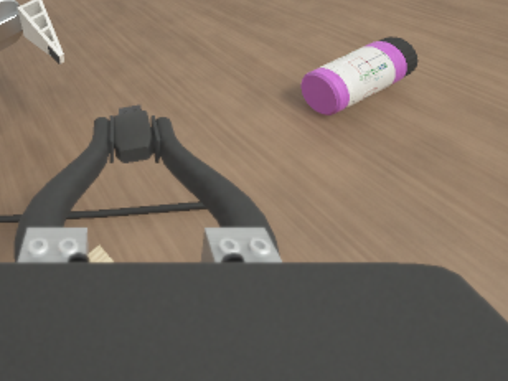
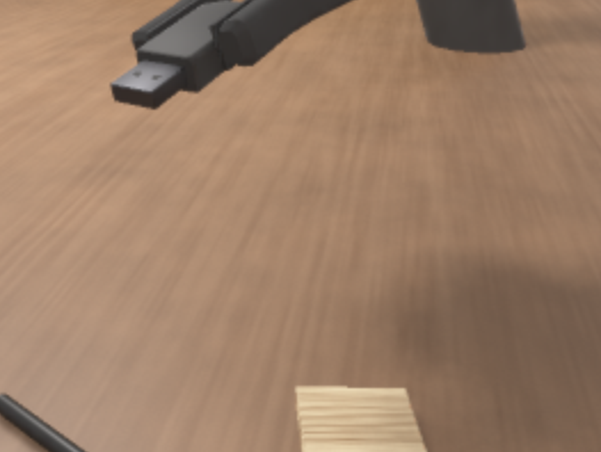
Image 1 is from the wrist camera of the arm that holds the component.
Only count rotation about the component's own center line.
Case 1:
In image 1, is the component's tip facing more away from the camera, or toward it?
away
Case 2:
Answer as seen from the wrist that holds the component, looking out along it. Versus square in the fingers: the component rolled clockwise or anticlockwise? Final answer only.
anticlockwise
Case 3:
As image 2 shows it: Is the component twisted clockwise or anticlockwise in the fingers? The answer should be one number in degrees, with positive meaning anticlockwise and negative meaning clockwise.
-11
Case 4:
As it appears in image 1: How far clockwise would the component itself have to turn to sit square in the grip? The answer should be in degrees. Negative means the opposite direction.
+11
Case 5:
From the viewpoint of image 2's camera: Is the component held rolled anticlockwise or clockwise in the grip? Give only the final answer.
clockwise
